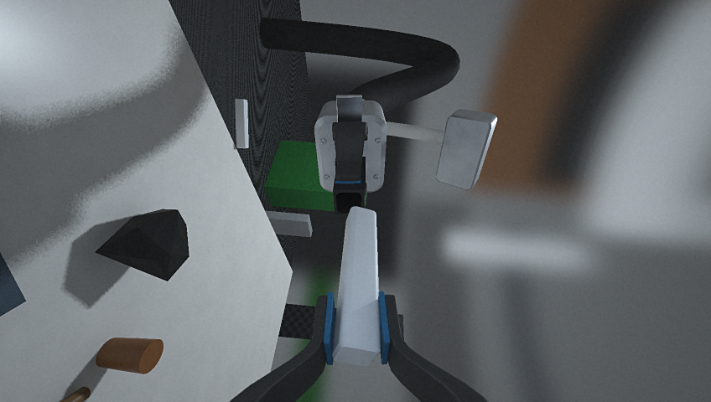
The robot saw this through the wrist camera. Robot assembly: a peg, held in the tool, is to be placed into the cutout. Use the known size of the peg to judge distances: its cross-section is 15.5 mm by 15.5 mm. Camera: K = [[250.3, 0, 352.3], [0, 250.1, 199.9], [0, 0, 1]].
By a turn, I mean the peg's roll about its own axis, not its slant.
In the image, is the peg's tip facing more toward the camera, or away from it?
Away
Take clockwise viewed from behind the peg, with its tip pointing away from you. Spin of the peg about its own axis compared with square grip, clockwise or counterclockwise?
Clockwise
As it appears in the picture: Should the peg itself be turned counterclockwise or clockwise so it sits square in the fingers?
Counterclockwise
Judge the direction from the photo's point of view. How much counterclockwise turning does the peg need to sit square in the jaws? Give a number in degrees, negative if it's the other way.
+17
